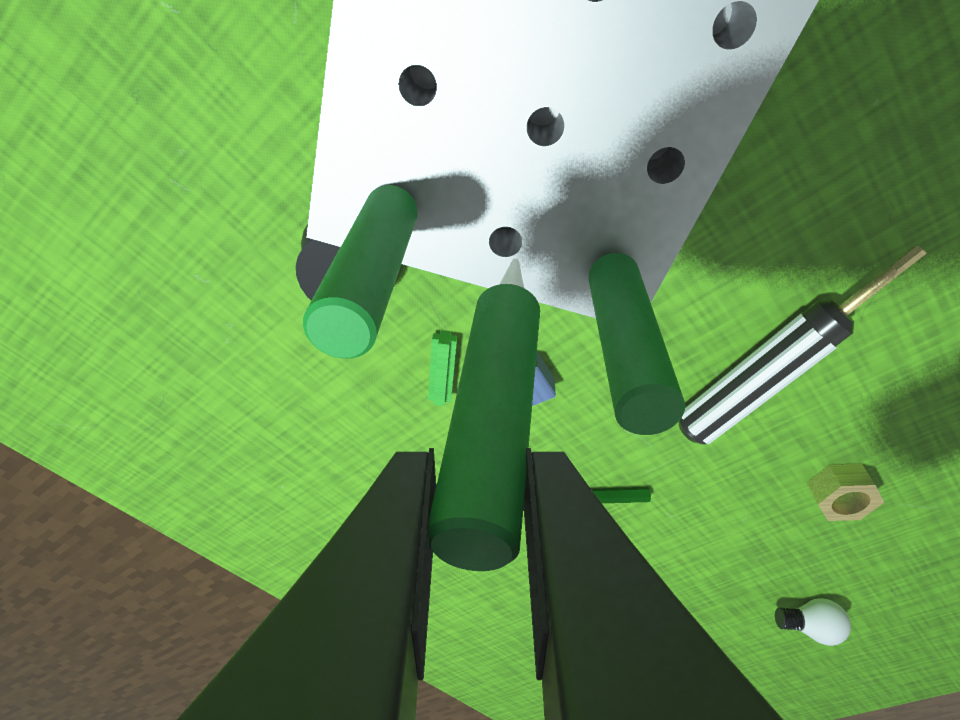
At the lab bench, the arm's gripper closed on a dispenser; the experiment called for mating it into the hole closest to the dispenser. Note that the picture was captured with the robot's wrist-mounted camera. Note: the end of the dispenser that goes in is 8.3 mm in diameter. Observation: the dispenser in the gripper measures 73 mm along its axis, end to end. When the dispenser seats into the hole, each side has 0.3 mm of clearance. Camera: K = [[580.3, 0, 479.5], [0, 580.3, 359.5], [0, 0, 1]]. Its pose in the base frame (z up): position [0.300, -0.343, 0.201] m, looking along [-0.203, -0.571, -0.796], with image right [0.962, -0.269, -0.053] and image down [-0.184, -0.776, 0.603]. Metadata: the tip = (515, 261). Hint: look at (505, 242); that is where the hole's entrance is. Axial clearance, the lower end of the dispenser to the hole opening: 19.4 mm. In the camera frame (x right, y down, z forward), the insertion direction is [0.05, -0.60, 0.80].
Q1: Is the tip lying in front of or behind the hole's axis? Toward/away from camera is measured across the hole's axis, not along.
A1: in front
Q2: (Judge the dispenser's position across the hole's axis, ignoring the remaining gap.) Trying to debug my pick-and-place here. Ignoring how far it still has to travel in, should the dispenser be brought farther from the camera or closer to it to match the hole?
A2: Farther
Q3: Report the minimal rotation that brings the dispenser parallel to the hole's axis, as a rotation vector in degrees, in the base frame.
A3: [-4, 6, 0]
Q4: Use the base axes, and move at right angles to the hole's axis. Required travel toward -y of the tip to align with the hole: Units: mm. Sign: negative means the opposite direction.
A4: 4
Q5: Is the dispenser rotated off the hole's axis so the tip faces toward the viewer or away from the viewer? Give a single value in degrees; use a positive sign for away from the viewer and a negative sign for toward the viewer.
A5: -5
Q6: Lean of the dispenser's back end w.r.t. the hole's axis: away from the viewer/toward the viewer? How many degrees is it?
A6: away, 5°
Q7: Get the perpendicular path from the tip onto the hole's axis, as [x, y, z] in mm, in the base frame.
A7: [-3.7, -3.7, 0.0]
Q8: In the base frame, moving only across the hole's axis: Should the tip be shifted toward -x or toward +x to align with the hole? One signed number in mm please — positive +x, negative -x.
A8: -4
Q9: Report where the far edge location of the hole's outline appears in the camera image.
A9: (505, 257)
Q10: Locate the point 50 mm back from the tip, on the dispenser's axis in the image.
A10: (490, 425)
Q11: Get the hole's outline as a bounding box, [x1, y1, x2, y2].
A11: [488, 226, 522, 257]
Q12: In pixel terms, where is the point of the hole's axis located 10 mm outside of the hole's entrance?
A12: (504, 259)
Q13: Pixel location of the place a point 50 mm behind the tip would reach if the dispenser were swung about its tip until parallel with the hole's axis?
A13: (514, 406)
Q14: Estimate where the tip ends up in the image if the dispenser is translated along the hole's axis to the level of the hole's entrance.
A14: (515, 226)
